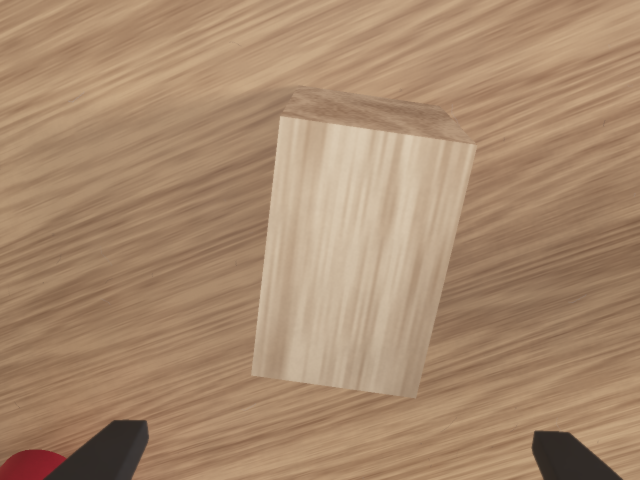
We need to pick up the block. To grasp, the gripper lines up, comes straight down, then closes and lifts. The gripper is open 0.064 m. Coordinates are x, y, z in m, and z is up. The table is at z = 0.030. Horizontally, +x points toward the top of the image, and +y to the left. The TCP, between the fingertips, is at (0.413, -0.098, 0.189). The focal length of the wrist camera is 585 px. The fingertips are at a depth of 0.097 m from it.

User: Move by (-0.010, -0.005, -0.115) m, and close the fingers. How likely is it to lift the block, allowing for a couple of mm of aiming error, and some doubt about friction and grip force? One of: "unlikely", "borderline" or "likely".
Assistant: likely

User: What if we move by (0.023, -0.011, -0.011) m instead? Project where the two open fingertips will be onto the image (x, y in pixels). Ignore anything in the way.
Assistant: (214, 278) and (596, 285)

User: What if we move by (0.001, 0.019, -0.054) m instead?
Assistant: (138, 281) and (391, 285)
